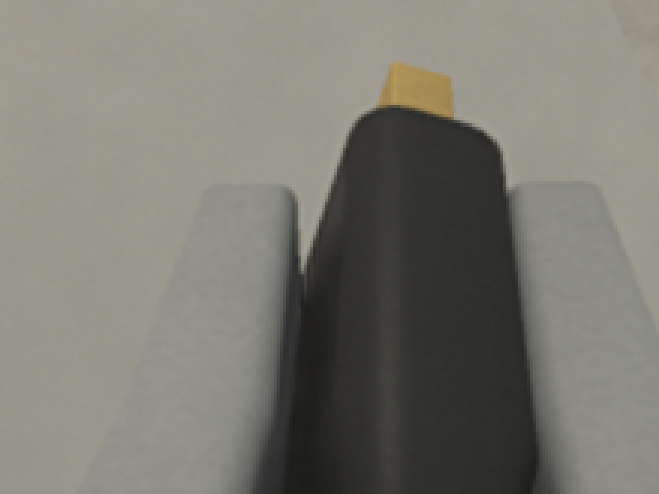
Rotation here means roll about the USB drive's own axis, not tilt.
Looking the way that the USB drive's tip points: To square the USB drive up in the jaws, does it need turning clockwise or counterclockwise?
counterclockwise
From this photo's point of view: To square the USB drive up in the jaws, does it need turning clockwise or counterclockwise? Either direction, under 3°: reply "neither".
counterclockwise
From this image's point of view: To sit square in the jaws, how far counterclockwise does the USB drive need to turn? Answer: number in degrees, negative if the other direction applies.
18
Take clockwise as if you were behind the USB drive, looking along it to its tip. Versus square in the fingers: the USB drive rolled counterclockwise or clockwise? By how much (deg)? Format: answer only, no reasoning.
clockwise, 18°
